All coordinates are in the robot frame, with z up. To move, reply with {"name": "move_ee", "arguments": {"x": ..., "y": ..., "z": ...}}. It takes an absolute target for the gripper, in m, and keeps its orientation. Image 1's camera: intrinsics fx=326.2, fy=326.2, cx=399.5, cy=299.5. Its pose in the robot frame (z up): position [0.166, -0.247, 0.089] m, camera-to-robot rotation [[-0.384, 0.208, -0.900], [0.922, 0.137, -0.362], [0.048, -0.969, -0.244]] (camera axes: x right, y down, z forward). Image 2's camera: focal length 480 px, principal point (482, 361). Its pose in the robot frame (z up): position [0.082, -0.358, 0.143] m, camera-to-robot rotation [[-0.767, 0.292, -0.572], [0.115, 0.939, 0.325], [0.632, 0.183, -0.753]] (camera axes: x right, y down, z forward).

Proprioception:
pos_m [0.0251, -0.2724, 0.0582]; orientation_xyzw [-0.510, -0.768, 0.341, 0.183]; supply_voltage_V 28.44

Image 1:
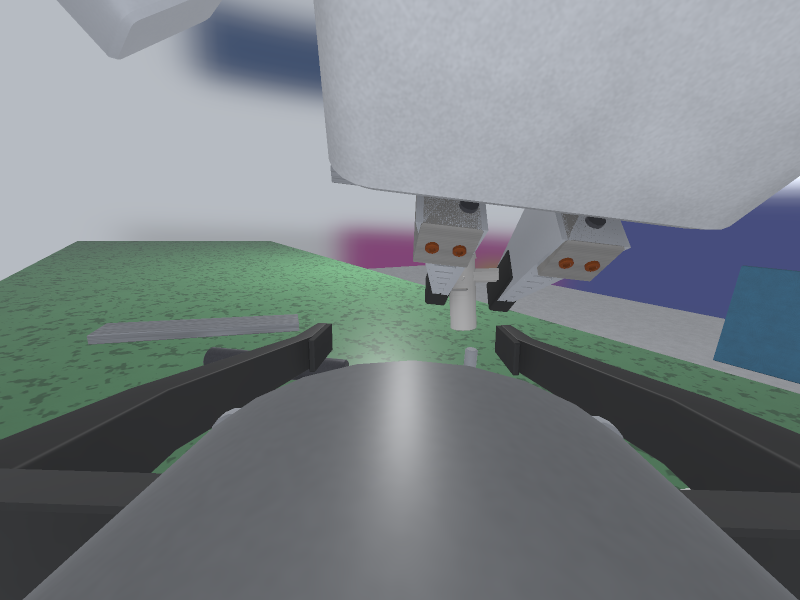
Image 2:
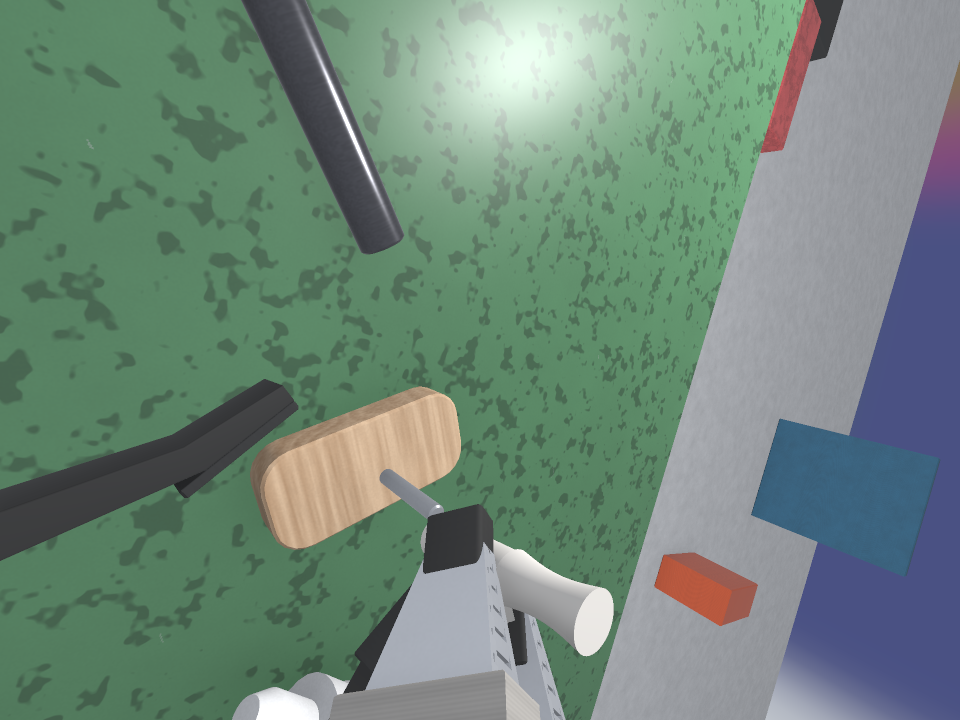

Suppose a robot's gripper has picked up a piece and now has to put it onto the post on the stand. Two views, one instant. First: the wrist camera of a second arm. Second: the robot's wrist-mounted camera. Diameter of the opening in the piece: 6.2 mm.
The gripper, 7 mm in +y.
{"name": "move_ee", "arguments": {"x": 0.0251, "y": -0.2654, "z": 0.0582}}

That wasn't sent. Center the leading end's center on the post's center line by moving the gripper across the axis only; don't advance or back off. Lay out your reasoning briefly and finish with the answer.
Now at [0.0251, -0.2724, 0.0582]
Move by [-0.0078, 0.0033, 0.0000]
x: 0.0251 - 0.0078 = 0.0173
y: -0.2724 + 0.0033 = -0.2691
z: 0.0582 + 0.0000 = 0.0582
So: {"name": "move_ee", "arguments": {"x": 0.0173, "y": -0.2691, "z": 0.0582}}
